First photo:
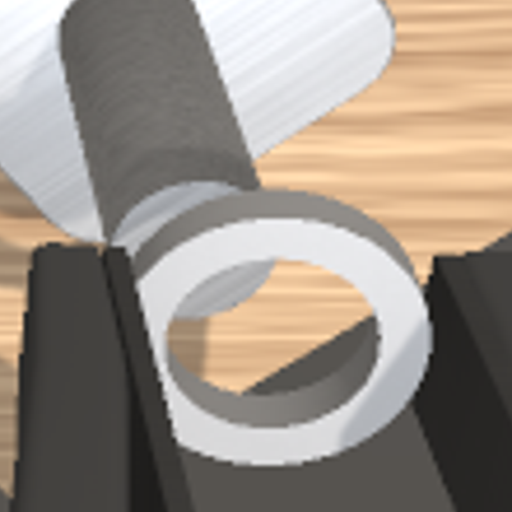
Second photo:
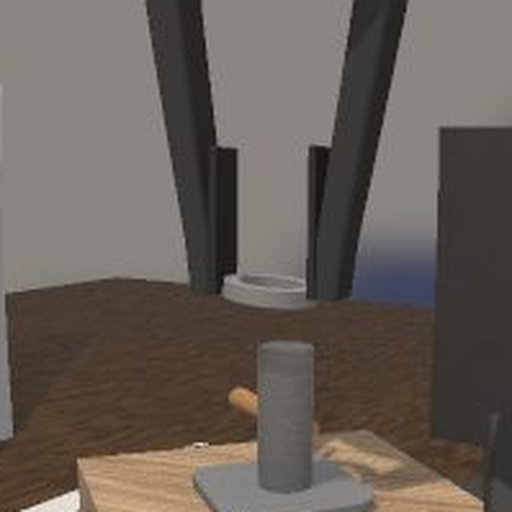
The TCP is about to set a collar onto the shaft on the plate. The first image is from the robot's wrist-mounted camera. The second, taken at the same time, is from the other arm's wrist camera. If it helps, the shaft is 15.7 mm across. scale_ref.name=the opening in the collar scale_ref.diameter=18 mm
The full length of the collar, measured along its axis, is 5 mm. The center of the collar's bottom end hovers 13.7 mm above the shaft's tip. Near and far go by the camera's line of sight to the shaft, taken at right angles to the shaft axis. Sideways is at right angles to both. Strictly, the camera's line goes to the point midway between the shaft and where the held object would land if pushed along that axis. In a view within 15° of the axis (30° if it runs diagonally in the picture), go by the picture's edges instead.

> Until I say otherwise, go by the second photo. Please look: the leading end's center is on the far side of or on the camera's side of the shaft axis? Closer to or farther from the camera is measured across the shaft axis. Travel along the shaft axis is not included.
camera's side
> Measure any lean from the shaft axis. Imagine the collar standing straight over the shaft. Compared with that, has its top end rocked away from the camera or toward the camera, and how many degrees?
Toward the camera, 3 degrees.
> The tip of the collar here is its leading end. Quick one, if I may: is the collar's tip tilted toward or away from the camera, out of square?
Away
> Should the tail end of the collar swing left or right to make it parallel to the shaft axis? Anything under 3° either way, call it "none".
left
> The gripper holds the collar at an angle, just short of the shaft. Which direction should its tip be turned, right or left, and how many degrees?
Right, 5 degrees
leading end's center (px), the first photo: (265, 313)
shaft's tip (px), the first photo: (194, 251)
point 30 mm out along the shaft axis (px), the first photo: (259, 467)
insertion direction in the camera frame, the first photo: [0.01, -0.50, 0.86]
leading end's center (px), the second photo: (270, 299)
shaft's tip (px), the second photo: (285, 346)
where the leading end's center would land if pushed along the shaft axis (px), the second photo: (270, 348)
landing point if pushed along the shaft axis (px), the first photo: (235, 222)
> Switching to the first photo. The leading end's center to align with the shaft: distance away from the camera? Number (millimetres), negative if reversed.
+2
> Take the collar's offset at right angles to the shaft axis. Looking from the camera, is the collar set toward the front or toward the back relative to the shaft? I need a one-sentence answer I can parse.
It is set toward the front.
